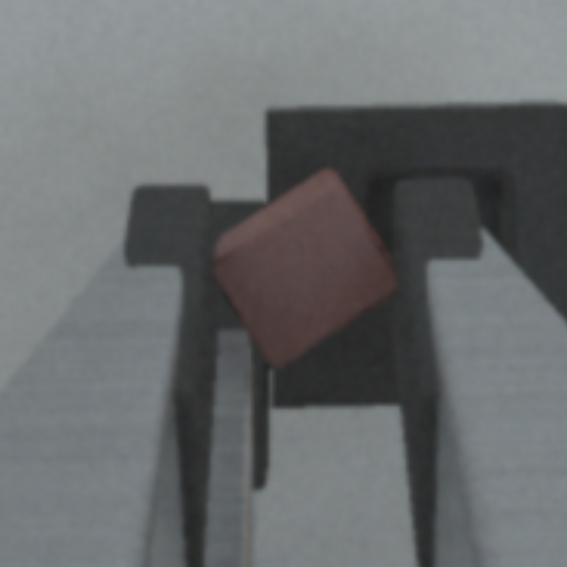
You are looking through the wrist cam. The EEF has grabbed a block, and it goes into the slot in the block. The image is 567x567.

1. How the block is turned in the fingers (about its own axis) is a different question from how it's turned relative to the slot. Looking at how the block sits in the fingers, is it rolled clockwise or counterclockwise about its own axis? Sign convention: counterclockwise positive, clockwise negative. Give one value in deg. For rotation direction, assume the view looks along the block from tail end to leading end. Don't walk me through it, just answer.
+32

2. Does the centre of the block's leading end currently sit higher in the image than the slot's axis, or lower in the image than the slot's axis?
lower

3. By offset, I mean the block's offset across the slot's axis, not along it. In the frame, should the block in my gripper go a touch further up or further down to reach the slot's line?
up

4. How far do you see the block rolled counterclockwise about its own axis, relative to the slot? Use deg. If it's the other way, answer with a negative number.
+32

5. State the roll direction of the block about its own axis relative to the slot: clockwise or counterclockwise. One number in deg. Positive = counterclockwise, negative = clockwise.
+32
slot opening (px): (438, 233)
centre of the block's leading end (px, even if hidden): (302, 248)
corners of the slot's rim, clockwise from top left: (366, 178), (507, 175), (509, 288), (368, 291)
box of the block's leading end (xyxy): [220, 170, 384, 326]
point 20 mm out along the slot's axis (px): (456, 256)
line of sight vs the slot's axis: 8°
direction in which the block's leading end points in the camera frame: [-0.02, 0.00, 1.00]

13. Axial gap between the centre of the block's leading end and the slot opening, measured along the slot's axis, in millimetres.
Hard to tell when looking along the axis: roughly 0 to 10 mm. A side view would help.
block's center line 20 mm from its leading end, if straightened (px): (303, 273)
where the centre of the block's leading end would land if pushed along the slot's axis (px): (302, 243)
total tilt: 1°
